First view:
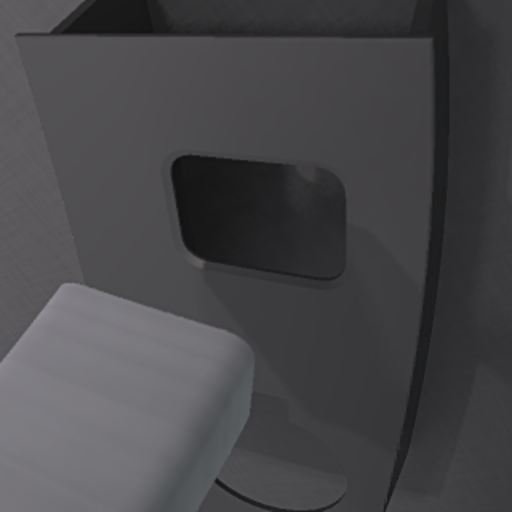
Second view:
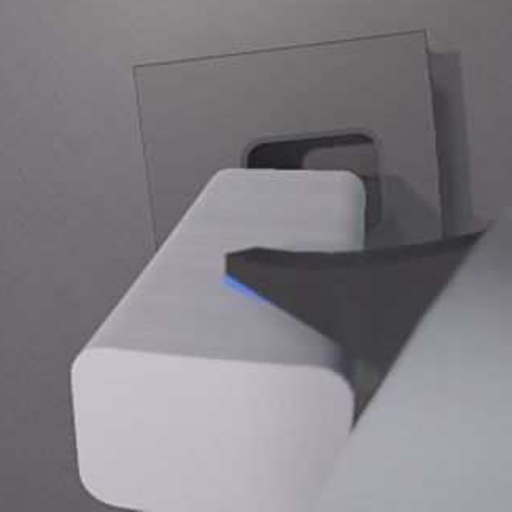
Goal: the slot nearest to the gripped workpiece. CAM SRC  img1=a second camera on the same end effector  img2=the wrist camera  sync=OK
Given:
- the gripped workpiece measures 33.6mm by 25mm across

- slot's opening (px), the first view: (256, 221)
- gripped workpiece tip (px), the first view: (155, 355)
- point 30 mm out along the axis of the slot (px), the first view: (187, 340)
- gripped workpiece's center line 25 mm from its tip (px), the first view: (68, 484)
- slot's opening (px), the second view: (314, 187)
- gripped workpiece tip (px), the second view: (285, 224)
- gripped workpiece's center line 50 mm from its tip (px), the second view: (249, 332)
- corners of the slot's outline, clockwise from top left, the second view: (244, 145), (375, 131), (384, 229), (254, 240)
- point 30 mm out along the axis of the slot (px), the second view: (303, 218)
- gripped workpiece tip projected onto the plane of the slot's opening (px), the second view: (301, 189)
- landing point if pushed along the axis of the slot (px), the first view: (239, 219)
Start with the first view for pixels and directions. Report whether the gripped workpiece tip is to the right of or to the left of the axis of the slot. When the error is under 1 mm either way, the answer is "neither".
left
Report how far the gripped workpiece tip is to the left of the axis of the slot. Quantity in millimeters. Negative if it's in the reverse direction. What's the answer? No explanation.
3.1
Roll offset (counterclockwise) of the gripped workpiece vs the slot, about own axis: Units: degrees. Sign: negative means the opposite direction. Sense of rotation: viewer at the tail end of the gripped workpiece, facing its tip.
-7
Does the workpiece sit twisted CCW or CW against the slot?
It sits twisted 7° CW.
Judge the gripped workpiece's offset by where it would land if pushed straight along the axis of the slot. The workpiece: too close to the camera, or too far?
Too far
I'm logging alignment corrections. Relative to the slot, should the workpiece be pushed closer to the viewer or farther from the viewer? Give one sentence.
It should be pushed closer to the viewer.
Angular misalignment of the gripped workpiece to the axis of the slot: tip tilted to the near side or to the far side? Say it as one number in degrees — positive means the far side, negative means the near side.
-4
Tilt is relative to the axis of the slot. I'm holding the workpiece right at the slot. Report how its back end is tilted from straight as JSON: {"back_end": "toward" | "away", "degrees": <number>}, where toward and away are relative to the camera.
{"back_end": "away", "degrees": 4}
